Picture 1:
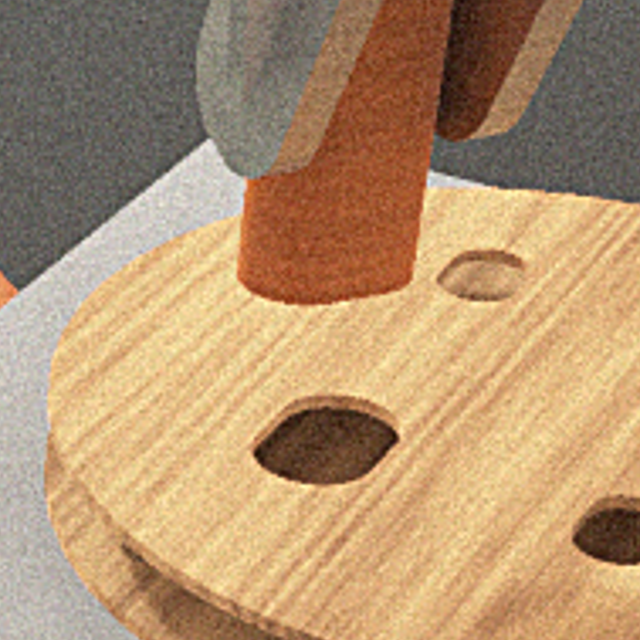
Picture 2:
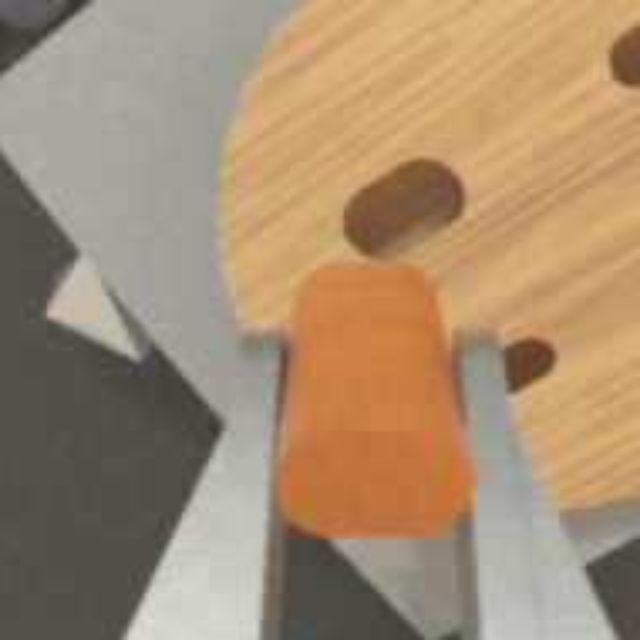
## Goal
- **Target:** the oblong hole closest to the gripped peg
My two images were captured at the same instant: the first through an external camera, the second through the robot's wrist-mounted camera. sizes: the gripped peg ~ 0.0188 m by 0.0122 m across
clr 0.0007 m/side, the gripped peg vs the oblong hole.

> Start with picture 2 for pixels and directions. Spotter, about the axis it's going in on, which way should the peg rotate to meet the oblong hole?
Counterclockwise
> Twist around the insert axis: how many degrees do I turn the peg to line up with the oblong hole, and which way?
35°, counterclockwise
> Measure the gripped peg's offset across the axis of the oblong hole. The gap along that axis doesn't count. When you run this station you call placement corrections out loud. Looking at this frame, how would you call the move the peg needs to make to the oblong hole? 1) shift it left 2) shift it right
2
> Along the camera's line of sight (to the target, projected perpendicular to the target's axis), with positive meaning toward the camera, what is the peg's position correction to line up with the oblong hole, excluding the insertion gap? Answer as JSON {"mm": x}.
{"mm": 4.4}
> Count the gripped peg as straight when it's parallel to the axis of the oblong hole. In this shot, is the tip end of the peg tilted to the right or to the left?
It's tilted to the left.
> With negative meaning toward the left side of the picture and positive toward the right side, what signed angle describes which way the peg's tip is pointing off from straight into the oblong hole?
-2°
